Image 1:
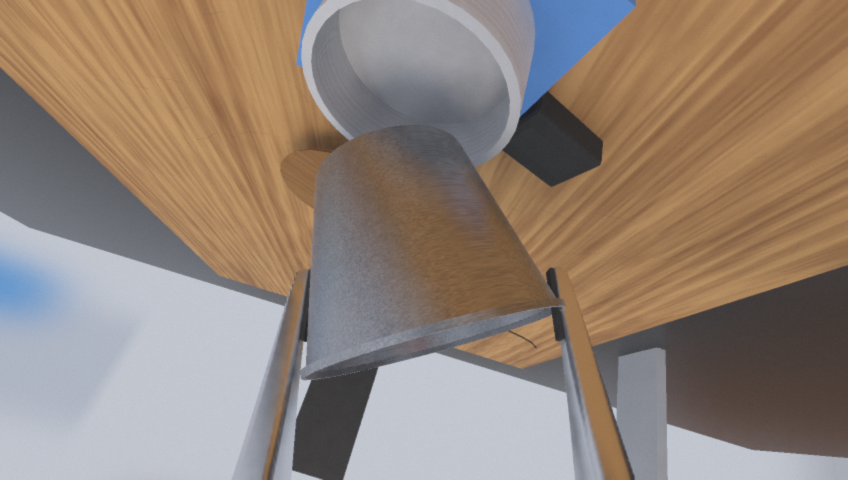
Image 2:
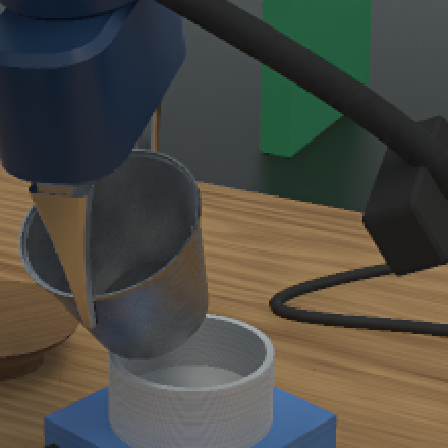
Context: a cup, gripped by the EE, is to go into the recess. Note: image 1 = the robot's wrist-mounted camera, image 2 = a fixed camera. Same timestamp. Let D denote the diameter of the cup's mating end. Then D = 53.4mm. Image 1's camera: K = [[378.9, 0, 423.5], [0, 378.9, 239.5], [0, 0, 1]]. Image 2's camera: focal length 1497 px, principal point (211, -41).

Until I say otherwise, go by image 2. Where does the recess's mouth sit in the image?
(191, 350)
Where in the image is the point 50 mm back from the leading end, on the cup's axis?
(117, 237)
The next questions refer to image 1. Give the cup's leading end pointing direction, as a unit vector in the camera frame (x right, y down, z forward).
[-0.25, -0.91, 0.33]
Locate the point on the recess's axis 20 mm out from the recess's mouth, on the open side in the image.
(389, 146)
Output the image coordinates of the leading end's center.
(391, 173)
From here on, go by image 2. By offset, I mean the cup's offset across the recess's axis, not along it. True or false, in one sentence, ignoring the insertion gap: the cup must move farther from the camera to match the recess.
False, it must not move farther from the camera.
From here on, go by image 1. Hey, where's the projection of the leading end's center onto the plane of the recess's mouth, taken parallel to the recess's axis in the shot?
(403, 141)
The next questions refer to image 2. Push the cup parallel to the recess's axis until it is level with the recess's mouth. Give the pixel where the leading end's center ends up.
(151, 340)
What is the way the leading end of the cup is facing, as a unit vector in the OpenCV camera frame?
[0.26, 0.75, 0.61]
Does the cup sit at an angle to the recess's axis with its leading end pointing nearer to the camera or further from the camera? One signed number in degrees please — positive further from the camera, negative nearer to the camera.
26
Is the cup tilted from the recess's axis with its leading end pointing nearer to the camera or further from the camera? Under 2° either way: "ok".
further
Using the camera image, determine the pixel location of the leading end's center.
(151, 308)
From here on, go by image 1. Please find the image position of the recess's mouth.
(408, 101)
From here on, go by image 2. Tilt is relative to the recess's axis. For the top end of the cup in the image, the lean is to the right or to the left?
left
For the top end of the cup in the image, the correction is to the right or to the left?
right
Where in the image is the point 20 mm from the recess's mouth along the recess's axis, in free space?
(192, 308)
